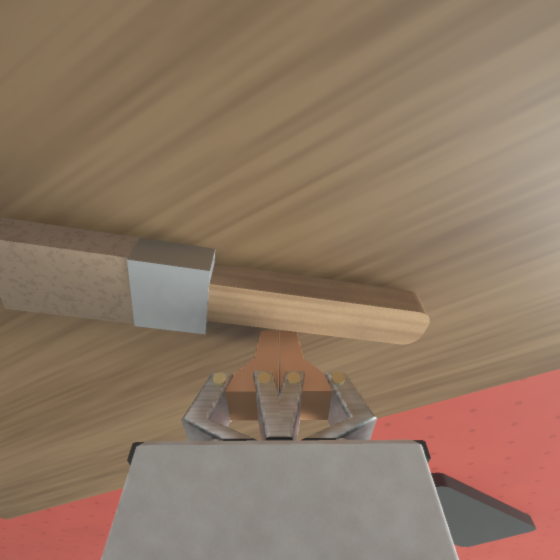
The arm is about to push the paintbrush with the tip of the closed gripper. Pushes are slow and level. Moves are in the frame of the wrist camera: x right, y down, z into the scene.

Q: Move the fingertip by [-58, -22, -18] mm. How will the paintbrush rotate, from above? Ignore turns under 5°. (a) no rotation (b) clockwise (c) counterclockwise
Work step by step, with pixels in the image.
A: The push goes from [278, 346] to [120, 295].
In the image, it goes mostly left.
The center of mass is at [205, 291].
The push's line passes below the center of mass.
Pushing left, below the center of mass, turns it clockwise.
Answer: b
